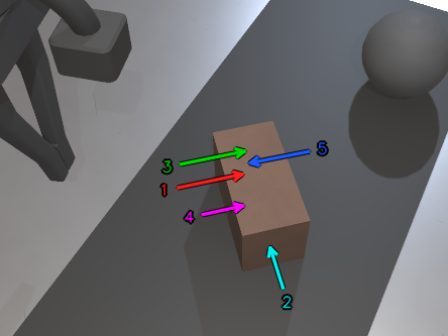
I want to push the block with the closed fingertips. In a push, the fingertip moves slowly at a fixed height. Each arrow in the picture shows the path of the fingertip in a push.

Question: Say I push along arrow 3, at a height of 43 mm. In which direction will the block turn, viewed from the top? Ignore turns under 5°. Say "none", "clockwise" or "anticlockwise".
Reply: clockwise
